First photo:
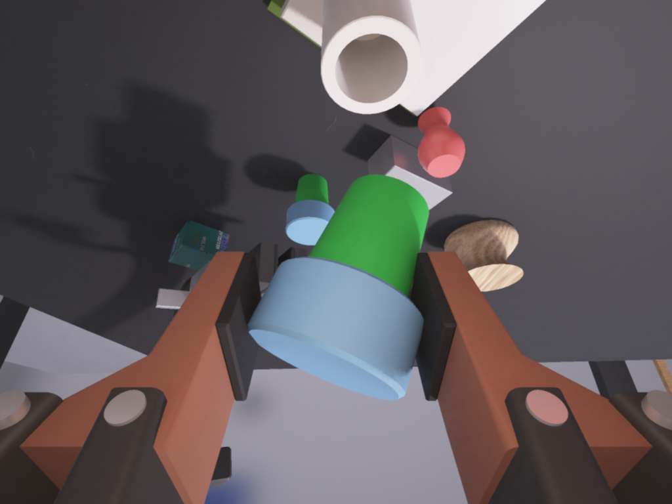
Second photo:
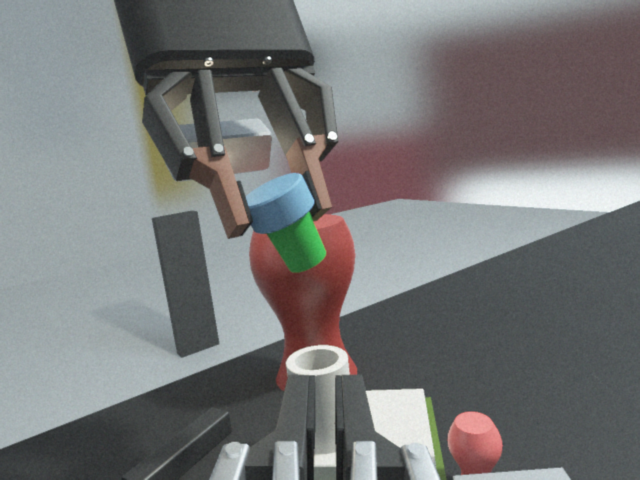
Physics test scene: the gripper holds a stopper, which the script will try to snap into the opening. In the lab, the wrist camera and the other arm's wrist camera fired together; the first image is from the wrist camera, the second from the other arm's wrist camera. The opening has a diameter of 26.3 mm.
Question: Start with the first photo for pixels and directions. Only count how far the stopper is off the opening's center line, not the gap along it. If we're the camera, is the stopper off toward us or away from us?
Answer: away from us
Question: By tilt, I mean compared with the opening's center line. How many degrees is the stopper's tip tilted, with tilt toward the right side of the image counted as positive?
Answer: 22°
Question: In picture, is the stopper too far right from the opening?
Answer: Yes
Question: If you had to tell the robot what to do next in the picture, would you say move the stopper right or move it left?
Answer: I'd say move it left.
